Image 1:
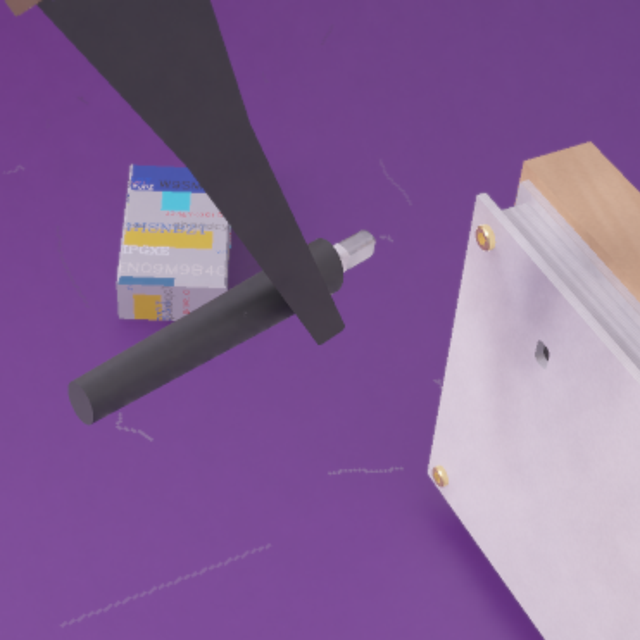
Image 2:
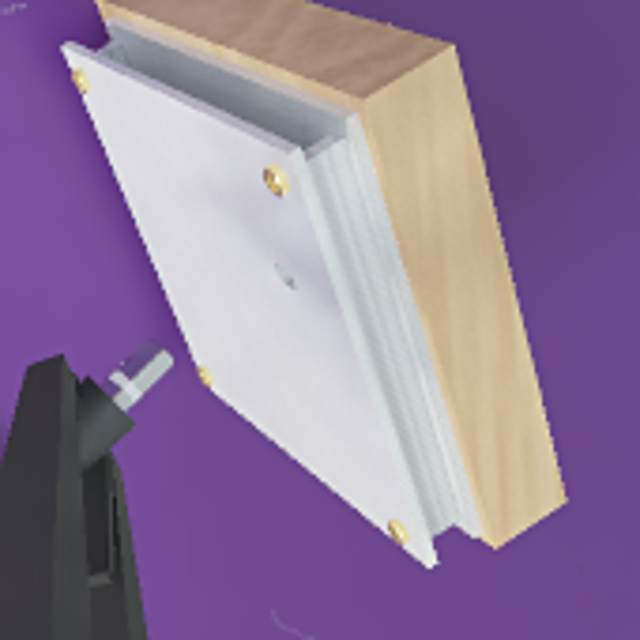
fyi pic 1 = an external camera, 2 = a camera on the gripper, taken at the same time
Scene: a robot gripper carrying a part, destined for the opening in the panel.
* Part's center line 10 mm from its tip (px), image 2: (108, 403)

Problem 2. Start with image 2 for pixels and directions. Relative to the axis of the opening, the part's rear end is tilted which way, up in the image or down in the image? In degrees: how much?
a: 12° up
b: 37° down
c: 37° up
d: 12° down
d

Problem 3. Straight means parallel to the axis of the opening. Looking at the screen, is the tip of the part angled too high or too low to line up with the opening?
Too high

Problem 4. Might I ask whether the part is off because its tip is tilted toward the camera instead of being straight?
Yes
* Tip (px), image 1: (368, 242)
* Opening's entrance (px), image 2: (285, 277)
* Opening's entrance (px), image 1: (542, 354)
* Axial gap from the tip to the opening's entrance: 29.0 mm

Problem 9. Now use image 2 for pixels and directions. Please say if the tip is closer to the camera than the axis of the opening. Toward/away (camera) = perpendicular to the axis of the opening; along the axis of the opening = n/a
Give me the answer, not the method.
Yes

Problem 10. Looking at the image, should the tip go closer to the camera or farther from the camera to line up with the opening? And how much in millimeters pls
29.0 mm farther
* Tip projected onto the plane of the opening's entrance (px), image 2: (343, 237)
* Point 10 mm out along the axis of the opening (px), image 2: (232, 310)
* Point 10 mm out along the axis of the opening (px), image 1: (495, 371)

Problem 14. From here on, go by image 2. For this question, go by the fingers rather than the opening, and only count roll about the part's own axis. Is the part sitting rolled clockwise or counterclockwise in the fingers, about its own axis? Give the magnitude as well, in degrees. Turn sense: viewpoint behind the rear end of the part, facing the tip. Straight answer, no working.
4° clockwise
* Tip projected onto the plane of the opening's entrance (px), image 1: (515, 197)
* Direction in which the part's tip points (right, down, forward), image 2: [0.72, -0.70, -0.01]
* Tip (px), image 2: (163, 349)
